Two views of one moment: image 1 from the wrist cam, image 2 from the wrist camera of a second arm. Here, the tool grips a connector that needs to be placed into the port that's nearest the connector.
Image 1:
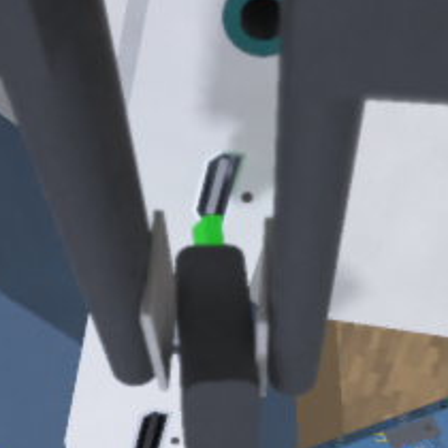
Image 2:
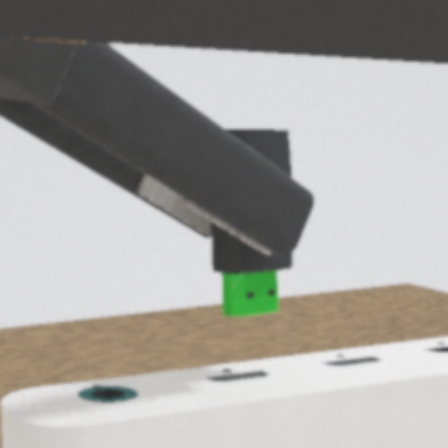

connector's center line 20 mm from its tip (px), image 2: (251, 217)

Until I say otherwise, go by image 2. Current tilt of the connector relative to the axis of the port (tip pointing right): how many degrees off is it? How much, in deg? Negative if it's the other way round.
+3
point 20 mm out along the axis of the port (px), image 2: (242, 284)
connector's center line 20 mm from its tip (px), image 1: (214, 335)
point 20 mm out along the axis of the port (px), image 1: (209, 260)
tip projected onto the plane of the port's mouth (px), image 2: (251, 375)
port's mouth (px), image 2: (239, 376)

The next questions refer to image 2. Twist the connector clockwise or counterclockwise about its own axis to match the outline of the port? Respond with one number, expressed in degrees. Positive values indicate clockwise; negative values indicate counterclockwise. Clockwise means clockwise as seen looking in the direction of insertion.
+13

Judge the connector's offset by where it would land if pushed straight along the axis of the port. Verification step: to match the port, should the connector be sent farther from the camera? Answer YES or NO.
NO

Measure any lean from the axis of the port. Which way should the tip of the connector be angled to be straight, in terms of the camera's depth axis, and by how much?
Away from the camera, 6°
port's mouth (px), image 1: (216, 189)
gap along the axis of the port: 13.6 mm
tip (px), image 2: (254, 313)
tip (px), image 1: (206, 251)
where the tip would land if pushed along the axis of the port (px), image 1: (211, 204)

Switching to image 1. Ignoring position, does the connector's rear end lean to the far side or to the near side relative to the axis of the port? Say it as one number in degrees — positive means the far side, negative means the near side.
+1
